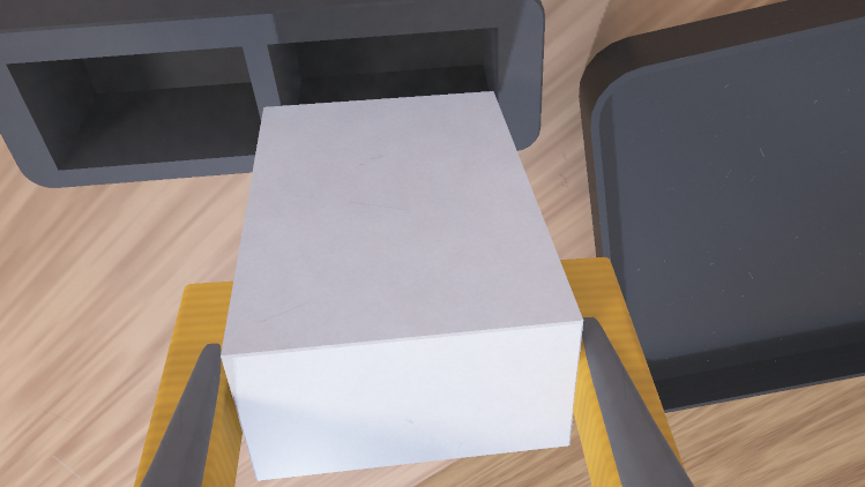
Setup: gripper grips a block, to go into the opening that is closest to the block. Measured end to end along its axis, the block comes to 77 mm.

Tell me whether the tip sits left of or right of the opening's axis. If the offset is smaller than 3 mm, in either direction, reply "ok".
ok
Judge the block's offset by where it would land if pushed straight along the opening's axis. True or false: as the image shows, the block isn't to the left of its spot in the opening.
False
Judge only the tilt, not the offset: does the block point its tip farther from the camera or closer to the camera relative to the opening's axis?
farther
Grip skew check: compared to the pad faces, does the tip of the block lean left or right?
left
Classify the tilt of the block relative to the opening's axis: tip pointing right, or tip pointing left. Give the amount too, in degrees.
left, 2°
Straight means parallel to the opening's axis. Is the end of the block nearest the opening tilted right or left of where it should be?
left
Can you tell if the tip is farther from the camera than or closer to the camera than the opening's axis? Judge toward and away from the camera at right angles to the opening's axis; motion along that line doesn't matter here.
farther
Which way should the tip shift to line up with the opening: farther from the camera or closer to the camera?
closer
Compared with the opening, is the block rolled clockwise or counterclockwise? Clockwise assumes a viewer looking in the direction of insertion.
clockwise
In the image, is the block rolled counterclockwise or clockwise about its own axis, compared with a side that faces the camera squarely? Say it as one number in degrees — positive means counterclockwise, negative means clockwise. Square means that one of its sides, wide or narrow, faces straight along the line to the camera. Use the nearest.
-1
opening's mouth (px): [389, 92]
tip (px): [384, 153]
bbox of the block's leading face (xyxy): [263, 90, 493, 211]
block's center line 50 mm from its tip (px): [399, 292]
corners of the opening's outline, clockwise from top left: [266, 44], [498, 27], [498, 135], [291, 152]
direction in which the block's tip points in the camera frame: [-0.13, -0.61, 0.78]
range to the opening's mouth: 18.2 cm
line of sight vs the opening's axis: 30°
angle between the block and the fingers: 5°
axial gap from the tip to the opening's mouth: 14.9 mm
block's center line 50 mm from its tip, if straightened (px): [388, 315]
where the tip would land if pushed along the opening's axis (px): [383, 117]
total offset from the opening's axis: 6.6 mm
